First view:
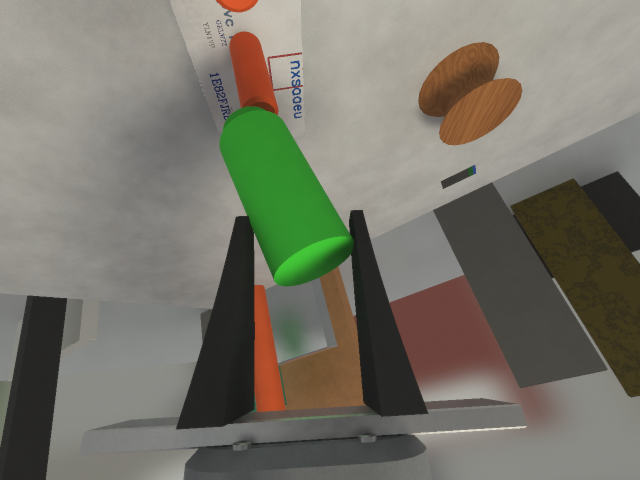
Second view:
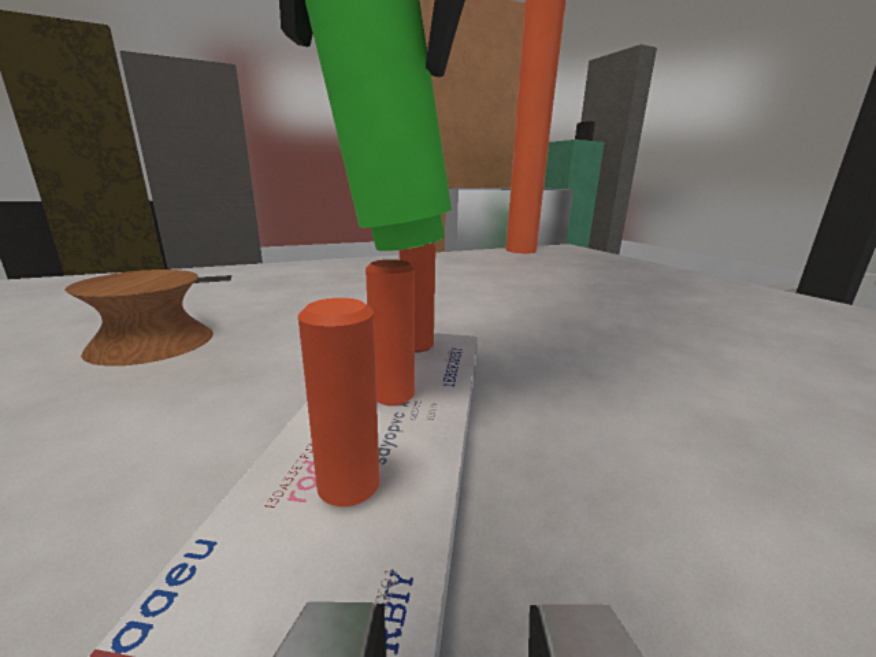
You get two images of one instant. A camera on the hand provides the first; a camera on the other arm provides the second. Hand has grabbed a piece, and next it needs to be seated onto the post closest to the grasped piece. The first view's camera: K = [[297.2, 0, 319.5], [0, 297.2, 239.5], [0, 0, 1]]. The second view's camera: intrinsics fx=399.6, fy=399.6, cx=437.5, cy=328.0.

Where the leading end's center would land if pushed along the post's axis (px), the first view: [246, 118]

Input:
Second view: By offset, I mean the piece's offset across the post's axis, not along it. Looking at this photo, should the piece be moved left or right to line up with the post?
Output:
It should be moved left.

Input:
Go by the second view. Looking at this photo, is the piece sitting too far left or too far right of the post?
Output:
It's sitting too far right.
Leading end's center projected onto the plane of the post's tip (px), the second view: [410, 263]
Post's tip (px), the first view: [260, 114]
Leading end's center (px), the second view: [410, 242]
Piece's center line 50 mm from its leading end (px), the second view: [381, 93]
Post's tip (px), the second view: [390, 263]
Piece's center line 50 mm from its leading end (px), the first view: [285, 203]

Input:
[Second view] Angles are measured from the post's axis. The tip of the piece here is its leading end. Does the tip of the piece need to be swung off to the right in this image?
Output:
No.

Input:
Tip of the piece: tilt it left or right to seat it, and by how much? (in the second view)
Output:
Left by 11°
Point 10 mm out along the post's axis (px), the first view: [264, 128]
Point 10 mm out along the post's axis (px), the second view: [389, 236]
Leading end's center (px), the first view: [248, 129]
